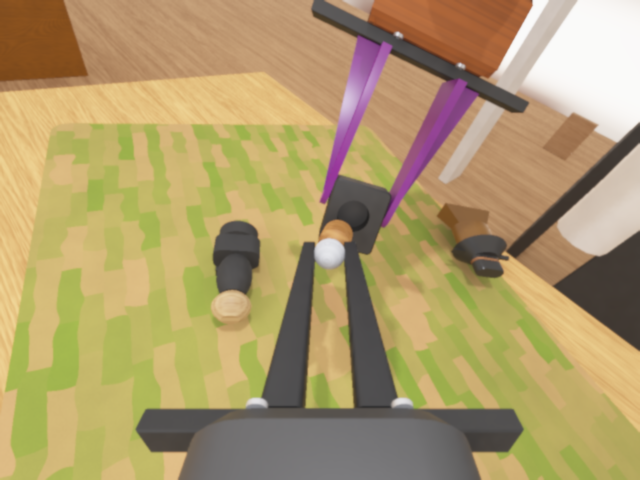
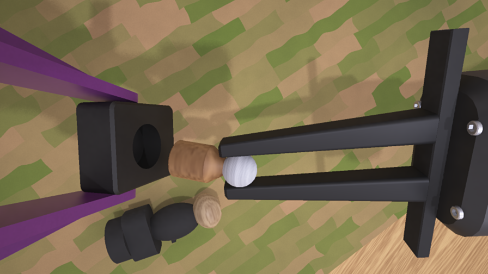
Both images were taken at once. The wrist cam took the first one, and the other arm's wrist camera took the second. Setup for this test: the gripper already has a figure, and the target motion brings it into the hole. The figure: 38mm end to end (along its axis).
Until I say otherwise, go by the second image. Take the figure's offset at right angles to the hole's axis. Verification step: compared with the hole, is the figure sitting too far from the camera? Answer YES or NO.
YES
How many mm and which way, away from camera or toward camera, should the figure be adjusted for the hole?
11.4 mm toward the camera.
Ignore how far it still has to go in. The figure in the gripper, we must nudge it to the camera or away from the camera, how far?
To the camera, 11.4 mm.
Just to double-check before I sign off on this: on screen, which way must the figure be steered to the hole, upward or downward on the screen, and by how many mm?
Upward, 4.8 mm
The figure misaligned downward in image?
Yes
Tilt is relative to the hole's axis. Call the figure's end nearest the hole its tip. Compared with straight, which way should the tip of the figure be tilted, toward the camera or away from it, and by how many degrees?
Away from the camera, 4.5°
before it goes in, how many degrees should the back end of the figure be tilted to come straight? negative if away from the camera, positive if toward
+4.5°
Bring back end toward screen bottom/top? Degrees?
Toward screen top, 7.7°
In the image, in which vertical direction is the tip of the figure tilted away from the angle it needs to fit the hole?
Up
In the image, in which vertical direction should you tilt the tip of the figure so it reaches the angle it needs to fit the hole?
Down
